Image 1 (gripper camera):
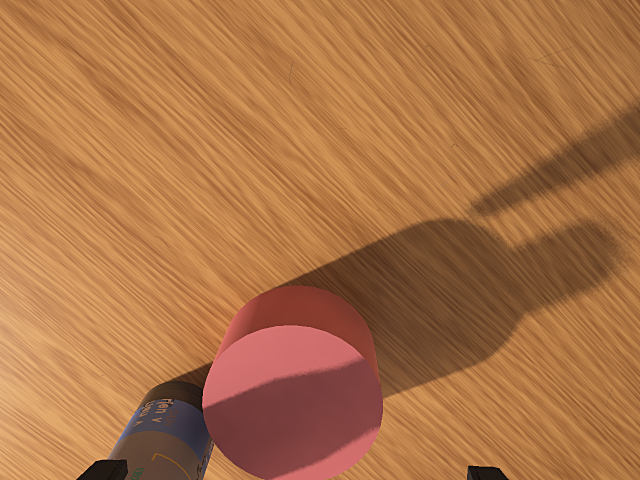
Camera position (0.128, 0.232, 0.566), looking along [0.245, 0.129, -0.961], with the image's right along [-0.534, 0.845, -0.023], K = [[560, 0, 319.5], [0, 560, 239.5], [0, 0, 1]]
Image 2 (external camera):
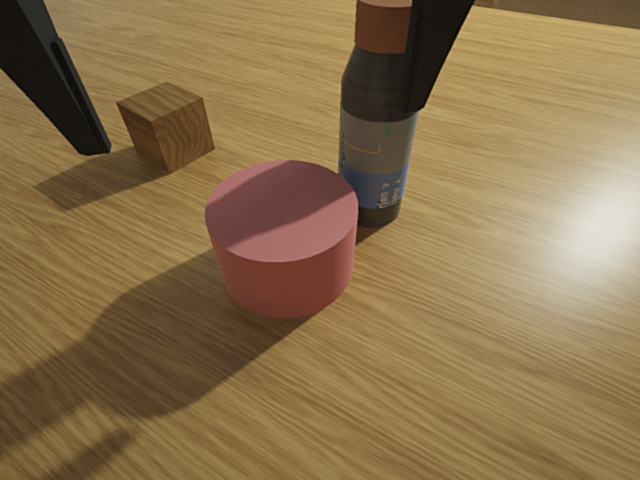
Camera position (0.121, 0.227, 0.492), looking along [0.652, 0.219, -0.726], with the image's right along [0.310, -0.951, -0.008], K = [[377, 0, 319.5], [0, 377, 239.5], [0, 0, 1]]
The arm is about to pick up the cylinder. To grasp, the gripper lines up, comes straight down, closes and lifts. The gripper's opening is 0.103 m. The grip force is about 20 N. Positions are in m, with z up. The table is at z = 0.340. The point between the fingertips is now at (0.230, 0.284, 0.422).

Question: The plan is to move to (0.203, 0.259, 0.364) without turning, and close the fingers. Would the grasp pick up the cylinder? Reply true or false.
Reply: false
